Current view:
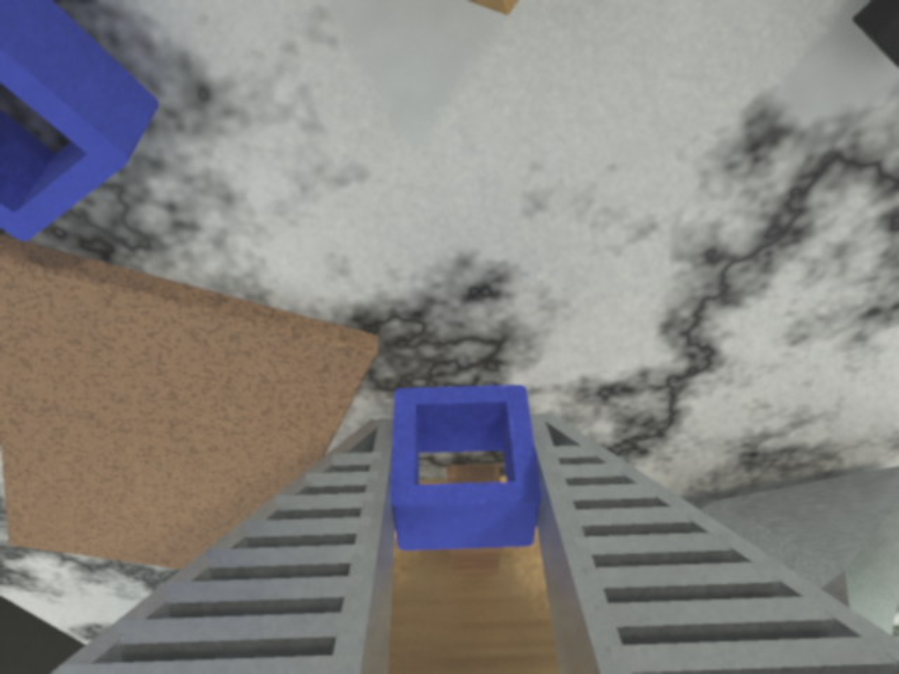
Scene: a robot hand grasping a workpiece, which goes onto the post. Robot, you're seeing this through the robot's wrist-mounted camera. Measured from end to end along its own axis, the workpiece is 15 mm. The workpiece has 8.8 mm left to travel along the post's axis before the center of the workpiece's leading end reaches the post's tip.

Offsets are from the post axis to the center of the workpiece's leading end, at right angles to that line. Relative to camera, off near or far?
Near
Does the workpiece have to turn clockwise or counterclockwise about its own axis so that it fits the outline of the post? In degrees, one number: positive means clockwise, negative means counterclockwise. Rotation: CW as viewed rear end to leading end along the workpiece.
0.0
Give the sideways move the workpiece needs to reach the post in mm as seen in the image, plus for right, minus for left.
+2.1 mm
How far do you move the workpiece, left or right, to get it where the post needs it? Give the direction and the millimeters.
2.1 mm right
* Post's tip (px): (474, 484)
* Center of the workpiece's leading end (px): (463, 488)
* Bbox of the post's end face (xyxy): [452, 465, 496, 503]
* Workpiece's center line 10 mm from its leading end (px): (463, 458)
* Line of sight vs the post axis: 31.3 degrees
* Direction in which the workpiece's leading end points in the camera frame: [0.02, 0.69, 0.73]
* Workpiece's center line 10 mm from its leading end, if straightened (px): (462, 457)
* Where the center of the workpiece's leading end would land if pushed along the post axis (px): (463, 512)
